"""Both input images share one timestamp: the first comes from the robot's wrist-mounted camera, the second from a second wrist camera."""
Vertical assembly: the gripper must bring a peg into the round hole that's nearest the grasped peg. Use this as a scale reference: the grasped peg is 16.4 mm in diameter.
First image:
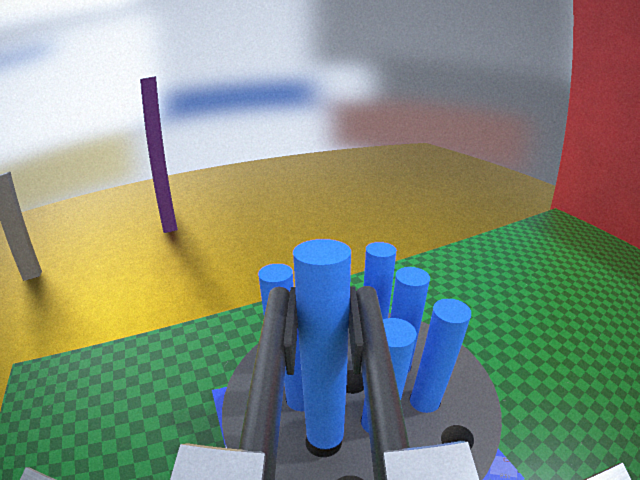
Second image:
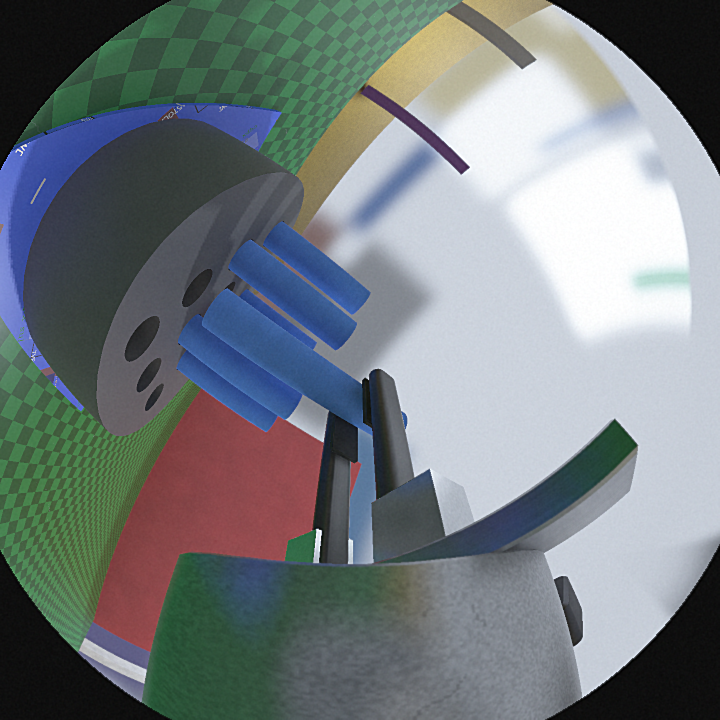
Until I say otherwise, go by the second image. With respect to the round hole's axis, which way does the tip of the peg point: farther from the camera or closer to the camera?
Closer

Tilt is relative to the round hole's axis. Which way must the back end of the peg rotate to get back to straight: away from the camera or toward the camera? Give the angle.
Toward the camera, 2°

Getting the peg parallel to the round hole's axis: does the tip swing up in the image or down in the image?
Up

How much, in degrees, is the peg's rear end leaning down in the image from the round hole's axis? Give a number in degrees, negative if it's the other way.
-2

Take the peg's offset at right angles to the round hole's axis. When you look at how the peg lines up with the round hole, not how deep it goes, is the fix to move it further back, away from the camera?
Yes
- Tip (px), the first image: [325, 433]
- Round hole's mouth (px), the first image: [323, 441]
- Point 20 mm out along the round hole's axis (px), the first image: [323, 420]
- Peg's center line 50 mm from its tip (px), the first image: [323, 355]
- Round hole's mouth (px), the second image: [197, 288]
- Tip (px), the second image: [215, 307]
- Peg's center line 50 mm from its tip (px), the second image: [322, 381]
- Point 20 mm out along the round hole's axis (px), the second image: [236, 318]
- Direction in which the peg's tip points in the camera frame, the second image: [-0.76, -0.55, -0.35]
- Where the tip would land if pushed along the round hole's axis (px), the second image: [194, 290]
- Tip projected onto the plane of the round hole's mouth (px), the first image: [325, 444]

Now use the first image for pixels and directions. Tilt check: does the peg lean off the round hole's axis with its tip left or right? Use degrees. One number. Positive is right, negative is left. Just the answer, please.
0
